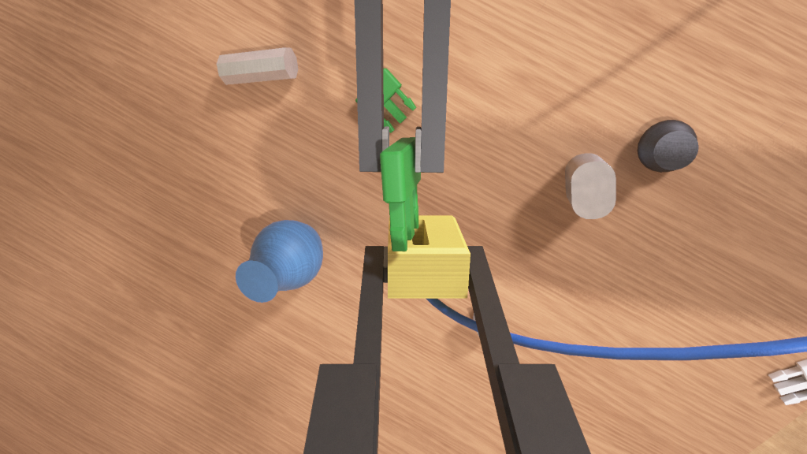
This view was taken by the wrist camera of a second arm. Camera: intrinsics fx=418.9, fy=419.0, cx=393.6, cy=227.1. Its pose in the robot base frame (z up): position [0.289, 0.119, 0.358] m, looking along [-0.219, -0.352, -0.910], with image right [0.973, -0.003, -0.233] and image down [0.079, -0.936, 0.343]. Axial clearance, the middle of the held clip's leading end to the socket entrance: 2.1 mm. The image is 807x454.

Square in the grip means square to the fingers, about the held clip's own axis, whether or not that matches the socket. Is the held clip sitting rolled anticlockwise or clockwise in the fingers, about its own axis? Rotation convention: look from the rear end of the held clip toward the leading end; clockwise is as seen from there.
Clockwise
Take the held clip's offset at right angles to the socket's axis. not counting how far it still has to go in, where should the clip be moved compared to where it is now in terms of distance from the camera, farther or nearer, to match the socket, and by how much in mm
farther, 14.3 mm
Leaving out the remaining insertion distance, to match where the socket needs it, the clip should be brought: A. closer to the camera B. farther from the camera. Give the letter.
B
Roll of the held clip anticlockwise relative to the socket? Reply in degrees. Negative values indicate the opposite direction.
-13
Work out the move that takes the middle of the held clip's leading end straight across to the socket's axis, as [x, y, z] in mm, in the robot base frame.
[2.9, -0.2, -15.1]
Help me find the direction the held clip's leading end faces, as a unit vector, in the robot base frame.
[0.06, -1.00, 0.00]
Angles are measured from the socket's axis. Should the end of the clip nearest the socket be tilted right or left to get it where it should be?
left
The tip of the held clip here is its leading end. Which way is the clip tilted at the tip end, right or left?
Right
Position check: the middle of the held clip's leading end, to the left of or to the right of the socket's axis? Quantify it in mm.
Left, 5.6 mm
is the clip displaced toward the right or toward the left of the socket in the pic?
toward the left
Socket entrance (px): (418,231)
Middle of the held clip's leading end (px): (406,237)
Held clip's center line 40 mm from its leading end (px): (401,145)
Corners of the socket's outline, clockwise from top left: (409,219), (424,219), (429,245), (412,245)
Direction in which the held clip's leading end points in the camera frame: [0.06, 0.94, 0.34]
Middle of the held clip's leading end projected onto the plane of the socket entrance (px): (406,242)
